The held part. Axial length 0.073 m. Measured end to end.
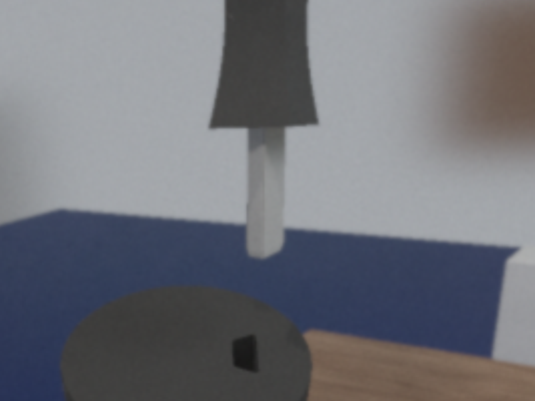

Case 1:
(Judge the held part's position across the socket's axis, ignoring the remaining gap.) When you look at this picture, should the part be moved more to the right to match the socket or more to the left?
left

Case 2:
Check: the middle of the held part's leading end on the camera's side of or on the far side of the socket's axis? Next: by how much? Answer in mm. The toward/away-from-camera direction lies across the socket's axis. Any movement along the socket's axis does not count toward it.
Far side, 7 mm

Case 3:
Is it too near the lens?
No

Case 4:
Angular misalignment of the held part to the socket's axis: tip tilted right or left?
Right

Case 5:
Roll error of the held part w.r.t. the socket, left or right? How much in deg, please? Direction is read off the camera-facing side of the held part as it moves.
Left, 25°

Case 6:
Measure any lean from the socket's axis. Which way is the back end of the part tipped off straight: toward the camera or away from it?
The back end is tipped away from the camera.

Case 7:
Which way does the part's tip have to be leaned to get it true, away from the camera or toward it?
Away
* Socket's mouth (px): (245, 352)
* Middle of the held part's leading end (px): (263, 253)
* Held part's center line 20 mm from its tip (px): (266, 70)
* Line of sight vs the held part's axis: 81°
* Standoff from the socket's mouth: 10 mm
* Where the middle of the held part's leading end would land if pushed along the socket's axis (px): (257, 321)
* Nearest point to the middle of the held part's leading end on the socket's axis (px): (249, 284)
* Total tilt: 22°
